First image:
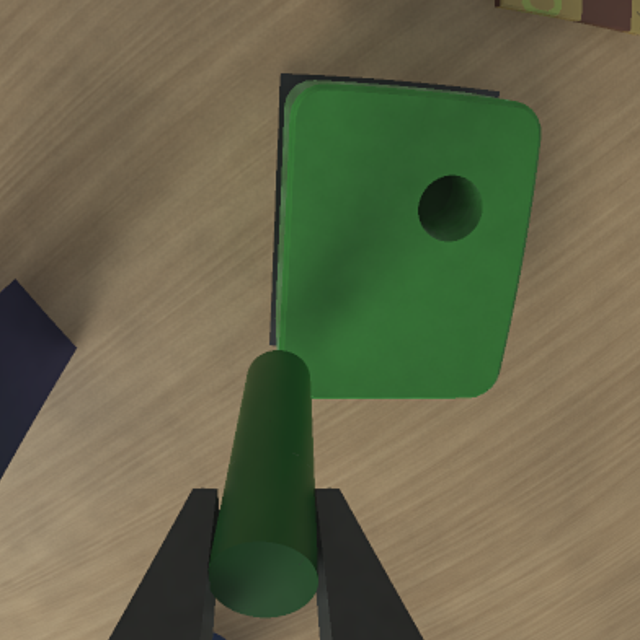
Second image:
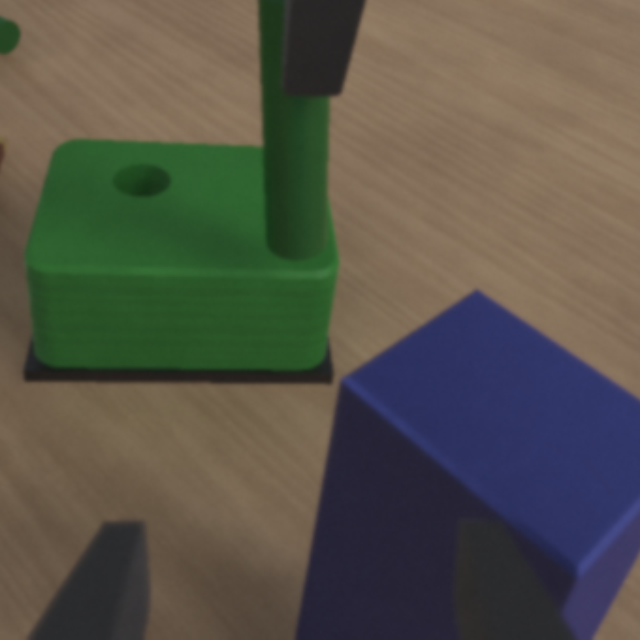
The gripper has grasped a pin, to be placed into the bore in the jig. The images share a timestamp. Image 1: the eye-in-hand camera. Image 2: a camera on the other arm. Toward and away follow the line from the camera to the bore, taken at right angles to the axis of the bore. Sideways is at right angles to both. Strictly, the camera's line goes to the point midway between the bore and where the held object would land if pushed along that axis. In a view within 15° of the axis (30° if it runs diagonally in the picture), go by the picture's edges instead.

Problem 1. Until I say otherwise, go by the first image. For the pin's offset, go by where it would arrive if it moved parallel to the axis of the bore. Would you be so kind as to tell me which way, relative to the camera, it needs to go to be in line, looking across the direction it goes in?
Toward the camera
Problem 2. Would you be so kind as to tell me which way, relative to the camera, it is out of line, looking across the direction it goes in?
Away from the camera
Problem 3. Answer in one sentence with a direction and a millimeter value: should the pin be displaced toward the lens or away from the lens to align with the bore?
It should be displaced 13.4 mm toward the lens.
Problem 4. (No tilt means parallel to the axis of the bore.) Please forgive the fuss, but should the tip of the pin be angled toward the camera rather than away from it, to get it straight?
Yes
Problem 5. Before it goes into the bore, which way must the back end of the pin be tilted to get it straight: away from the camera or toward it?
The back end must be tilted 7° away from the camera.
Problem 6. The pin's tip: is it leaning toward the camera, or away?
away
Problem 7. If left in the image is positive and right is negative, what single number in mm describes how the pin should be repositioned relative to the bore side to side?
-40.3 mm
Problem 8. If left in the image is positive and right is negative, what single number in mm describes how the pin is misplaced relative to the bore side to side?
+40.3 mm
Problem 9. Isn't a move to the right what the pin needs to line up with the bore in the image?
Yes
